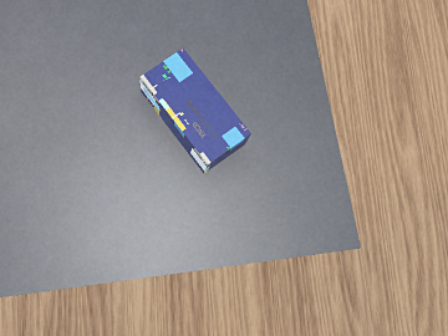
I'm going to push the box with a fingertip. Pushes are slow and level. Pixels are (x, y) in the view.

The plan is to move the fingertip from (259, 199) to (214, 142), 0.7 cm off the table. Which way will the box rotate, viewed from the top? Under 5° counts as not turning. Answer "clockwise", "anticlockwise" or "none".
none

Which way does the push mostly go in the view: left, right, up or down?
up
